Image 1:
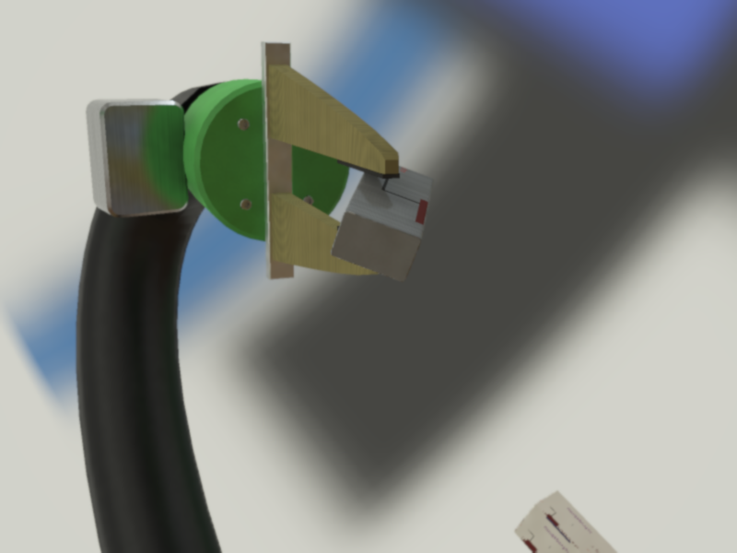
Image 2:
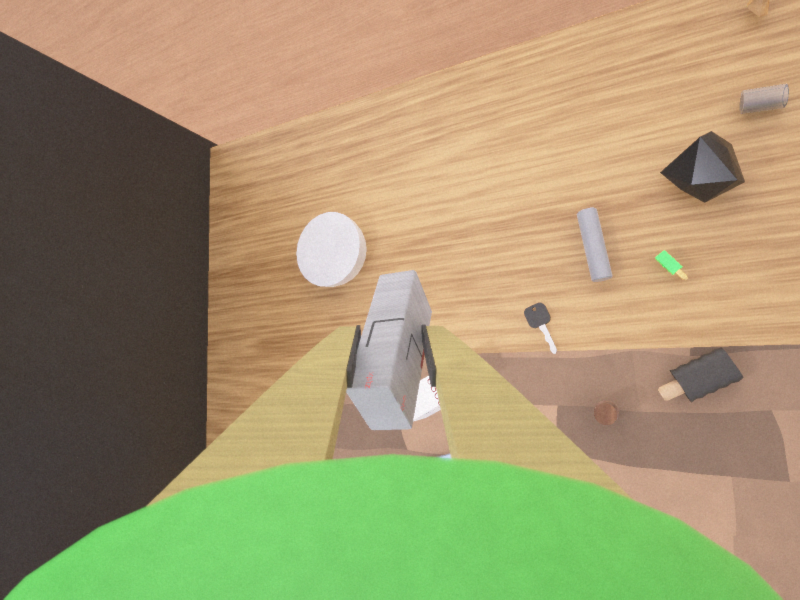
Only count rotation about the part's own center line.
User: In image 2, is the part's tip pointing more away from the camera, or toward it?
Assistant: away
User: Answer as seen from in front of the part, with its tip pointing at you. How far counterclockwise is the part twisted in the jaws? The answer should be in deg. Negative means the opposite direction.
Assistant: -19.4
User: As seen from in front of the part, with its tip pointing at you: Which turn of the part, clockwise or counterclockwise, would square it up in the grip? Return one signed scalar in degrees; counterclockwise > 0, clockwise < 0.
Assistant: 19.4
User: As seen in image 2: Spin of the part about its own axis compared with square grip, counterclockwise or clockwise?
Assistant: counterclockwise
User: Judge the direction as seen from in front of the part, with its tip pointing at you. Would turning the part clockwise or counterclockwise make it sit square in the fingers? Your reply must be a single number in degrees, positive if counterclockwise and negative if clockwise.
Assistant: 19.4
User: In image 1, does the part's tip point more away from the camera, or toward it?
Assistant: toward
